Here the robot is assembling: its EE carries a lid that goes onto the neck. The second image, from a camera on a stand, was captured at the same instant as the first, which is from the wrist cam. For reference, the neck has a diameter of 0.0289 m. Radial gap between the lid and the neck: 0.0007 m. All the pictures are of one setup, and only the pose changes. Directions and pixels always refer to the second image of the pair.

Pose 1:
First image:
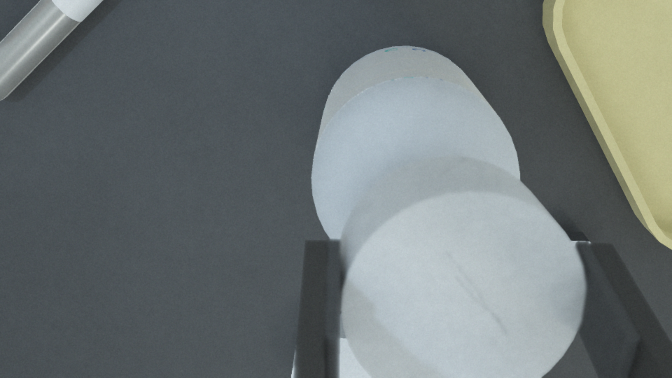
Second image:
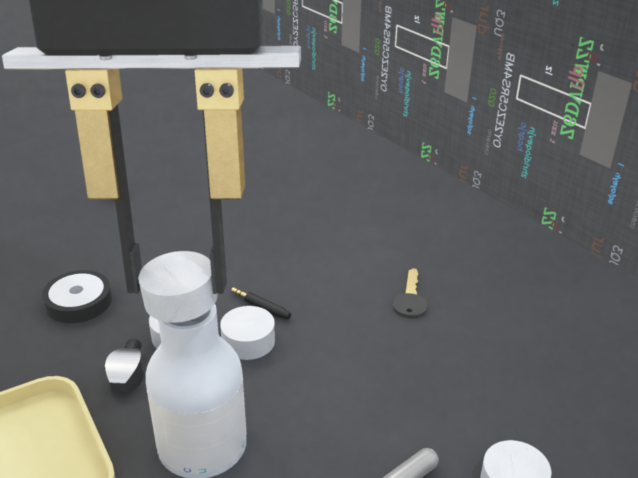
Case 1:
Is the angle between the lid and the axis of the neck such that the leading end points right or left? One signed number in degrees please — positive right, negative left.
3
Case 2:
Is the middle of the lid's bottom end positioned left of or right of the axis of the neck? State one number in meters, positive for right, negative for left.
-0.002
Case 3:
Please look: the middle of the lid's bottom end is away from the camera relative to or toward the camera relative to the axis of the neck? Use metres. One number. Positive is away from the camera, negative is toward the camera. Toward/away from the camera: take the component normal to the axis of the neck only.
-0.007
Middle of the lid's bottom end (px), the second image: (181, 299)

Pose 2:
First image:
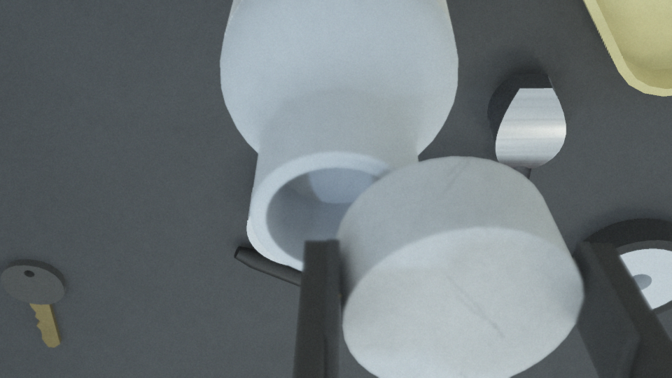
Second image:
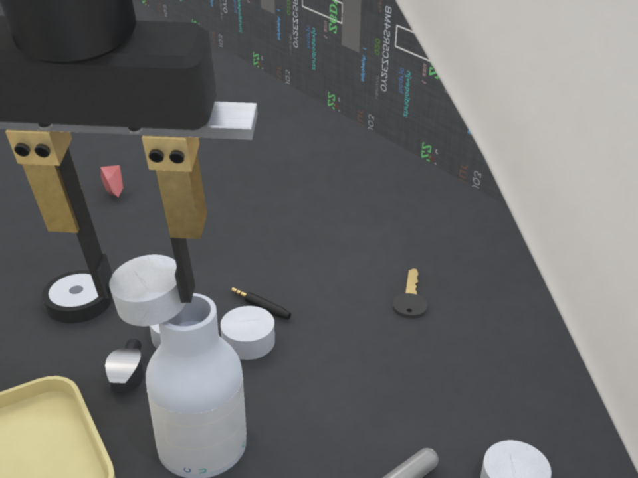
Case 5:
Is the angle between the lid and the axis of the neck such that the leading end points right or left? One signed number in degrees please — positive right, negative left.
5
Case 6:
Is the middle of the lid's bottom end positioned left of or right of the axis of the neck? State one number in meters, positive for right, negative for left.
-0.016
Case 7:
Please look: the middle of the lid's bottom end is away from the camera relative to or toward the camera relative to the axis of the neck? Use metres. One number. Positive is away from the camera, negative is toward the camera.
0.006
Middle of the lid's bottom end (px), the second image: (152, 301)

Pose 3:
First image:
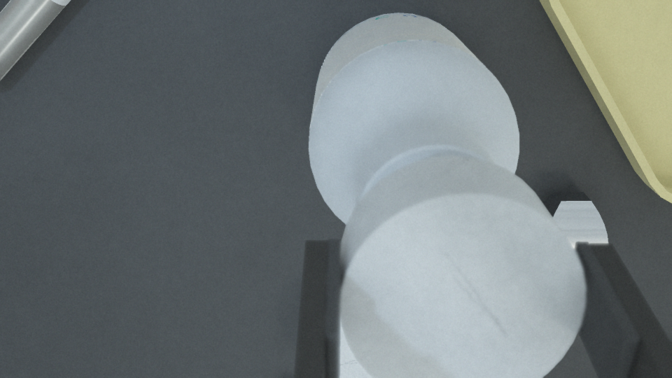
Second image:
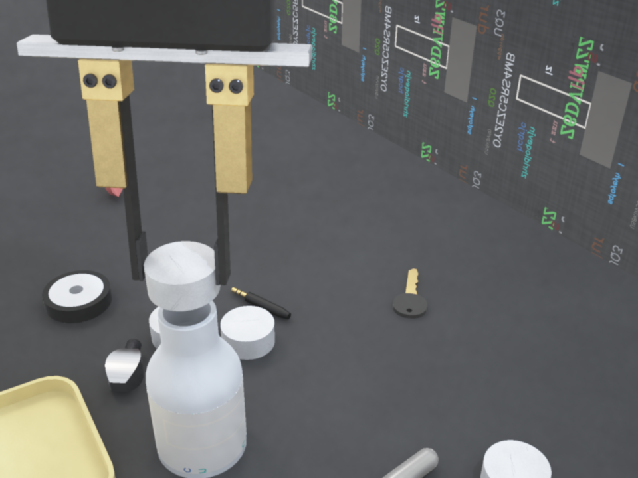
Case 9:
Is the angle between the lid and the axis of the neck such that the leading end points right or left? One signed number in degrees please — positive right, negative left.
0
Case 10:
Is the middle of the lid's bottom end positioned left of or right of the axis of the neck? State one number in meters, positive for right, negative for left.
0.000
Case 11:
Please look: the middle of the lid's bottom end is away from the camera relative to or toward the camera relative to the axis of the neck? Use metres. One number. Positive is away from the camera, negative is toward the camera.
0.000
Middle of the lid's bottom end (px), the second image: (184, 288)

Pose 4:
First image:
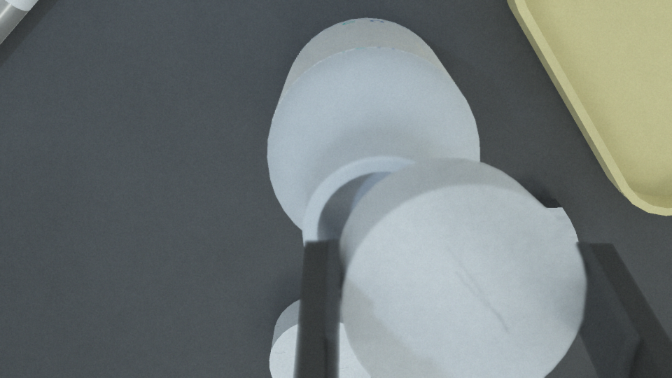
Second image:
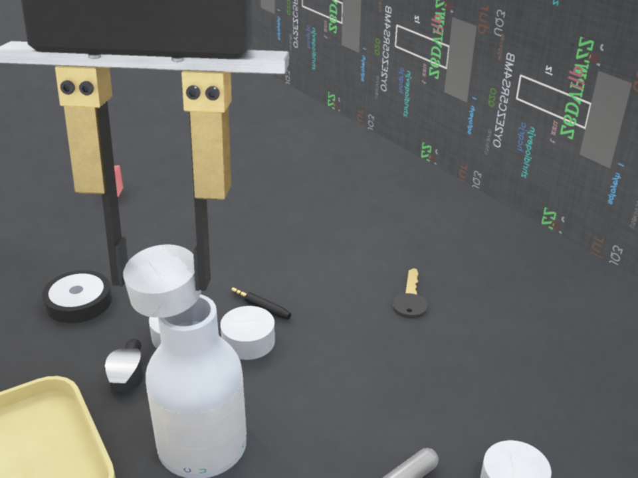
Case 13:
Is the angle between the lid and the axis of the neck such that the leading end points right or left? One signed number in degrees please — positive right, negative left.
4
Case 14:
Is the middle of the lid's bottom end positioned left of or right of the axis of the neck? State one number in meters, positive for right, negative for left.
-0.009
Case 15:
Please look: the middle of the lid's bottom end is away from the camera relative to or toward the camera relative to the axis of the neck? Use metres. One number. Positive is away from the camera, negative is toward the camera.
0.002
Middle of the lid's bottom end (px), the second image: (165, 292)
